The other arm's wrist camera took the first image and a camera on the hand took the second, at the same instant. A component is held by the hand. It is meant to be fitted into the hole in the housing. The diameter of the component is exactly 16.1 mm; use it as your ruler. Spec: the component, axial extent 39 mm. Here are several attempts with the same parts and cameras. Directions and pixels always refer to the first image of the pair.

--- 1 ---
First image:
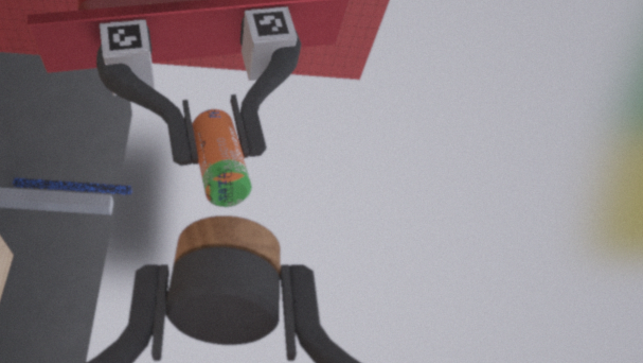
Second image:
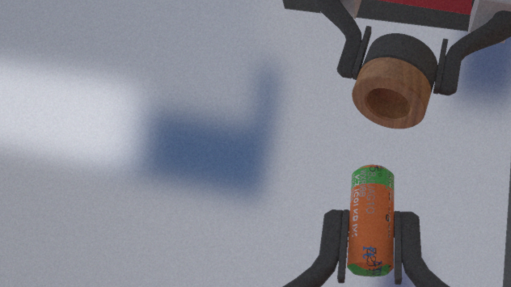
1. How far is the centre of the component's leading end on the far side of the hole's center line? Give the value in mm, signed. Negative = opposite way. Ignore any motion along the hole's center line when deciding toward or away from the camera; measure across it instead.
6.0

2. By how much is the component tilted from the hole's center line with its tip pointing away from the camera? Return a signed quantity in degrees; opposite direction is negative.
-2.0

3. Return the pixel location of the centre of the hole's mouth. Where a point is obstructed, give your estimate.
(229, 248)

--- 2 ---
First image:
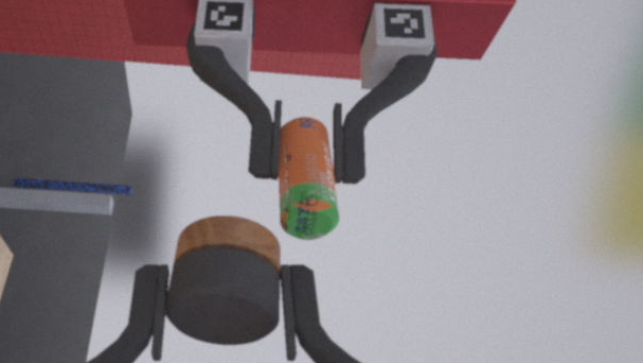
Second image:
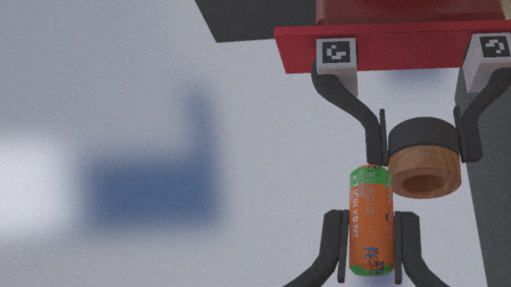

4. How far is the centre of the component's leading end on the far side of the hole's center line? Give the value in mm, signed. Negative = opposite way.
-11.0

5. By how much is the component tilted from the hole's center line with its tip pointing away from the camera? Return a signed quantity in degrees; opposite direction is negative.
-0.6

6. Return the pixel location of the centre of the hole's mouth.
(229, 248)

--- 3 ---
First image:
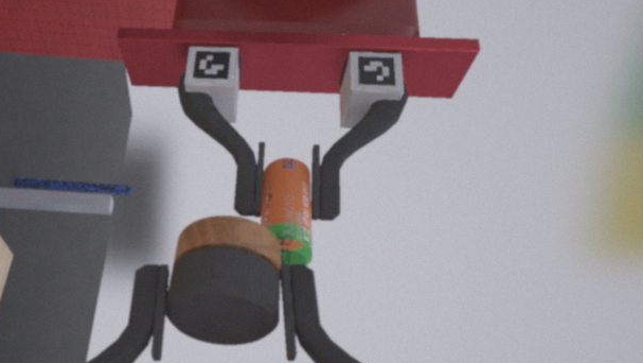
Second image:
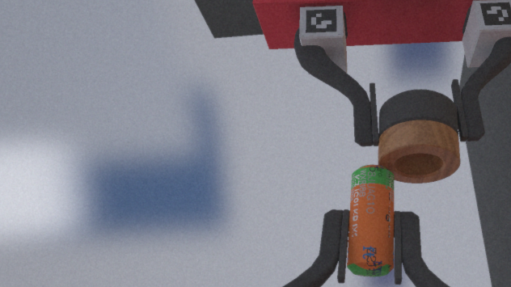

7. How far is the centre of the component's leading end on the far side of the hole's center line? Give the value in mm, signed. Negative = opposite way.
5.2

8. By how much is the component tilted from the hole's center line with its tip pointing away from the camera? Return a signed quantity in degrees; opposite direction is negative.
0.0

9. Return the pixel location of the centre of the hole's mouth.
(229, 248)

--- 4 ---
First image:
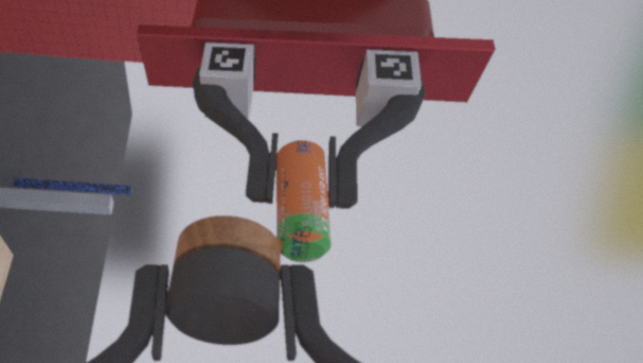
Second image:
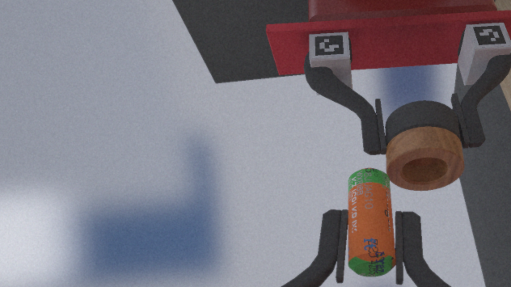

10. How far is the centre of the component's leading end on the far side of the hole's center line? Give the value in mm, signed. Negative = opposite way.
2.3

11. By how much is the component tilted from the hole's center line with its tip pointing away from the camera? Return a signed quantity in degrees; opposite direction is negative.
6.5

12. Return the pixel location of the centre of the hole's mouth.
(229, 248)

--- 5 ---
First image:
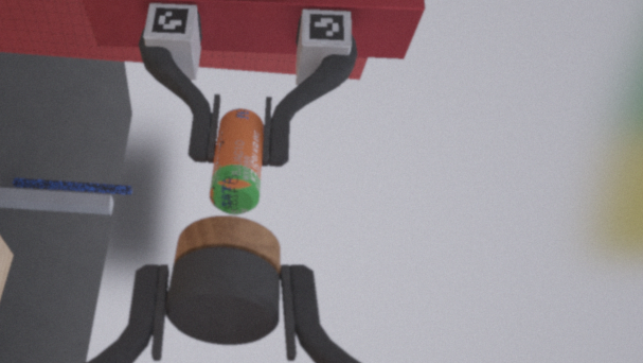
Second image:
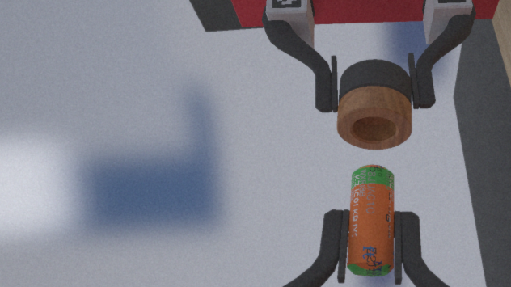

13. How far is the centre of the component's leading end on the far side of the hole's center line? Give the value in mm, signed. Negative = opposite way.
0.0

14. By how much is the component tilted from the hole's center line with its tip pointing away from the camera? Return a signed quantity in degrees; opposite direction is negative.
0.0

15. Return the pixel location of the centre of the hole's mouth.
(229, 248)
